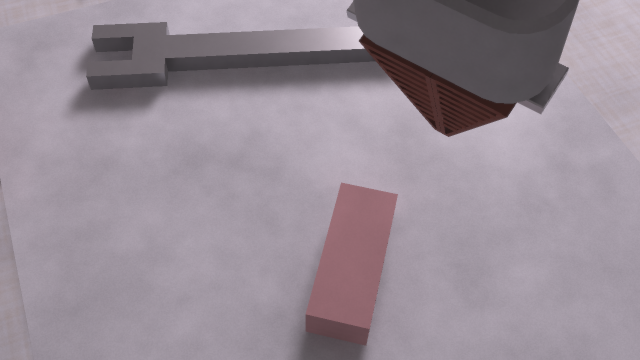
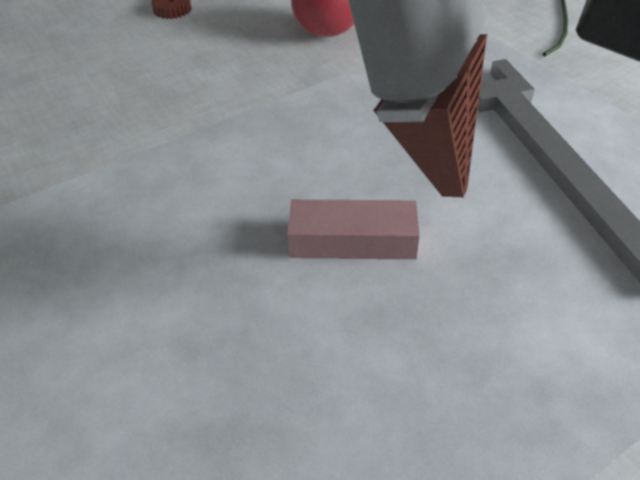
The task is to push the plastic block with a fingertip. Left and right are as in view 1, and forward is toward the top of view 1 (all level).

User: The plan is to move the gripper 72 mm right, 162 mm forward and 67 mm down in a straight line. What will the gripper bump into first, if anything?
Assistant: Nothing
